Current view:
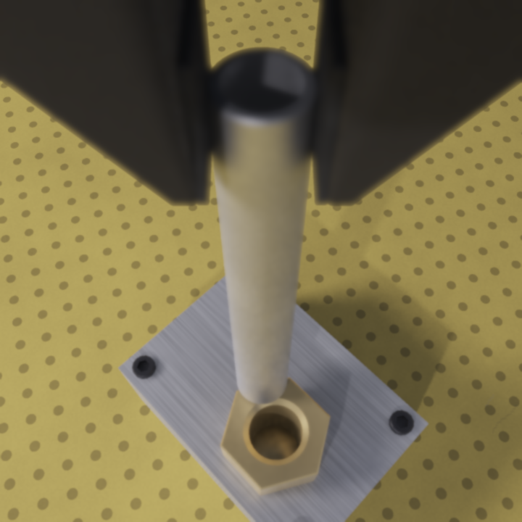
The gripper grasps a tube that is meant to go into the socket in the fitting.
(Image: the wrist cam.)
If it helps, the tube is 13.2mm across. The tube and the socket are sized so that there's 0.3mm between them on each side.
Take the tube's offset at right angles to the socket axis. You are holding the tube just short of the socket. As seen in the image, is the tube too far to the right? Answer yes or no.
No
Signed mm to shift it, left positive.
-3.5 mm
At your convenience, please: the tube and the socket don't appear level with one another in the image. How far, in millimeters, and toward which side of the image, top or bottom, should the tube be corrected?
Toward the bottom, 13.1 mm
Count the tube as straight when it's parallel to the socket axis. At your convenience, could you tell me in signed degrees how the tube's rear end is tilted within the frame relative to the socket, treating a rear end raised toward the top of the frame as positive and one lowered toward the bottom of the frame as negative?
+4.0°
